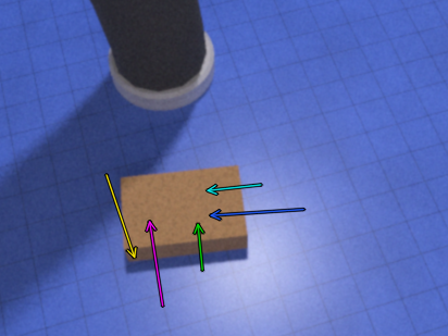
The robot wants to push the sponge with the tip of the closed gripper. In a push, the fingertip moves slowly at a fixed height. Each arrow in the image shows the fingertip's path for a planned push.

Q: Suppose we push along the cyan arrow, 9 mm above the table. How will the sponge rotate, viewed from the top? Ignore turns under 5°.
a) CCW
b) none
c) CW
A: a
